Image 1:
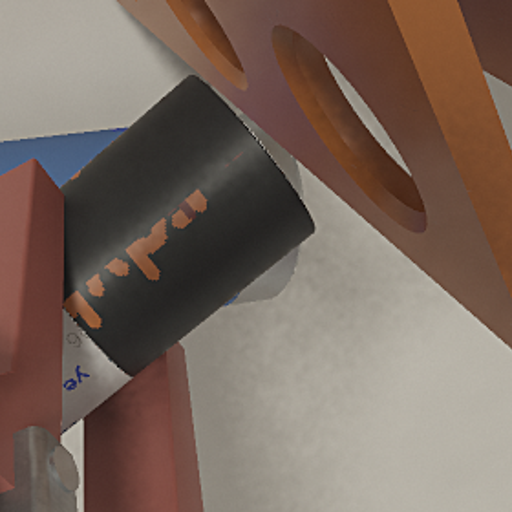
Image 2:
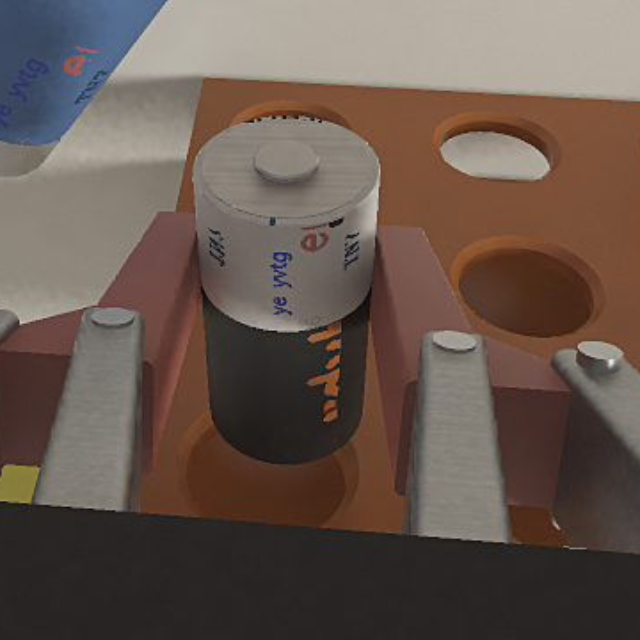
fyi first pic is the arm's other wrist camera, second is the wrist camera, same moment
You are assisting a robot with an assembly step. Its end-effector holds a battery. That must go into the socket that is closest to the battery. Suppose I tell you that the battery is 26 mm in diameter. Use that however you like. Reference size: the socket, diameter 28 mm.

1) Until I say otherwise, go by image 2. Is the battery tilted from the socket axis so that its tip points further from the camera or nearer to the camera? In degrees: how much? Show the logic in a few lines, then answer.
If it were straight, the battery would be seen about 41° from end-on
It's seen about 41° from end-on
Its back end leans 41 - 41 = 0°
=> 0°

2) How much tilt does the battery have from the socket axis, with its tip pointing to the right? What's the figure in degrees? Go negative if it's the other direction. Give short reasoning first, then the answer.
Tip at (286, 403)
50 mm back along its center line: (286, 165)
If it were straight, that would be at (302, 163)
The difference has a component of 16.7 px to the left
At about 7.21 px/mm, that's 16.7 / 7.21 = 2.3 mm
Its back end leans asin(2.3 / 50) = 3° that way, so its tip points to the right
=> 3

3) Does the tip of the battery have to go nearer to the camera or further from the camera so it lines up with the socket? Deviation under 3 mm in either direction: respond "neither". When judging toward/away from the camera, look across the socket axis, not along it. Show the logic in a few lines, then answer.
Image 2: tip at (286, 403), socket at (267, 464)
Image 1: tip at (253, 152), socket at (346, 131)
Let g be the gap along the axis, d the offset away from image 2's camera, and s the offset to the right in image 2
s ≈ 2.6 mm
In image 2 it looks 10.2 mm out along the axis: 0.61 g + 0.79 d - 0.01 s = 10.2
In image 1 it looks 10.4 mm out along the axis: 0.98 g + 0.16 d - 0.12 s = 10.4
Solving: g = 10.1 mm, d = 5.2 mm
=> Nearer
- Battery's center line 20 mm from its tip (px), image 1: (133, 253)
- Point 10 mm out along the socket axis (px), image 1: (280, 182)
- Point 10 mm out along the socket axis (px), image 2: (269, 426)
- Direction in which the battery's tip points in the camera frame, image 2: [0.03, 0.78, 0.62]
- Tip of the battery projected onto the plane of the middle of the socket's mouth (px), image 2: (283, 442)
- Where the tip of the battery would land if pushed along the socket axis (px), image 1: (319, 101)
